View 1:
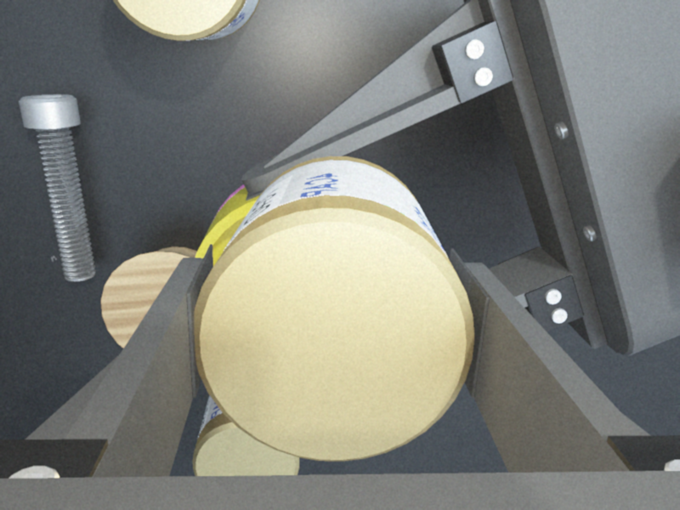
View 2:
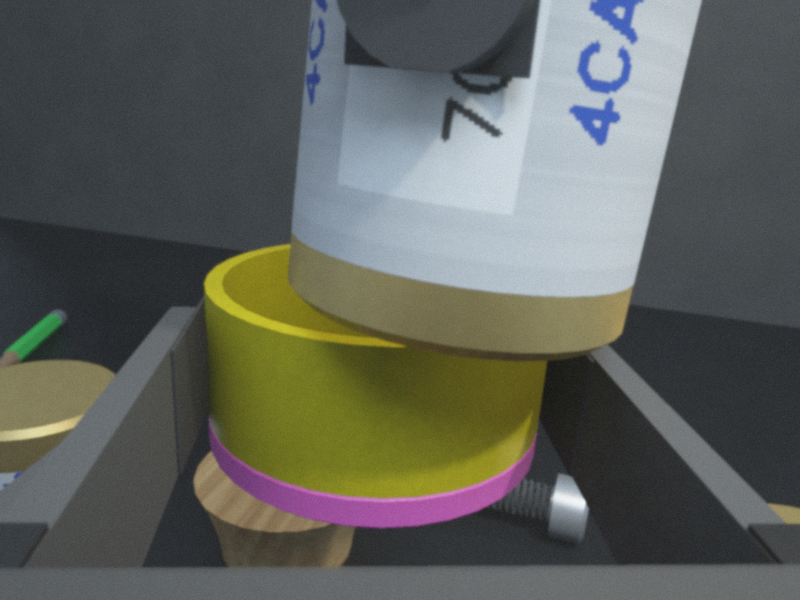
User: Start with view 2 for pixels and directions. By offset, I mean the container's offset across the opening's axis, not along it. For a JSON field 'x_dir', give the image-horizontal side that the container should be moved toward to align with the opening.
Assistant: left
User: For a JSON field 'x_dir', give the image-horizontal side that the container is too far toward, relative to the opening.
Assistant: right
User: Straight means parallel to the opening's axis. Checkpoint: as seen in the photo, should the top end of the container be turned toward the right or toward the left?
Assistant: left
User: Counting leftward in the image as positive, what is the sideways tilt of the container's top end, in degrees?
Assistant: -4°
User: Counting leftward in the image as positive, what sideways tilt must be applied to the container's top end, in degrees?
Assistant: 4°
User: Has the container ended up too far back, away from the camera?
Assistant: No
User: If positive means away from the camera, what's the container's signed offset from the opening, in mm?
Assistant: -17.5 mm
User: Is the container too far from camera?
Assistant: No
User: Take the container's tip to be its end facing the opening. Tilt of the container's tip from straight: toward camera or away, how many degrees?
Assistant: Toward, 3°
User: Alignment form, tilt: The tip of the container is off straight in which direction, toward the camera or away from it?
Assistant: The tip is off straight by 3° toward the camera.
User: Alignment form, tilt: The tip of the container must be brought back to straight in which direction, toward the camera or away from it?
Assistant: The tip must be brought back 3° away from the camera.
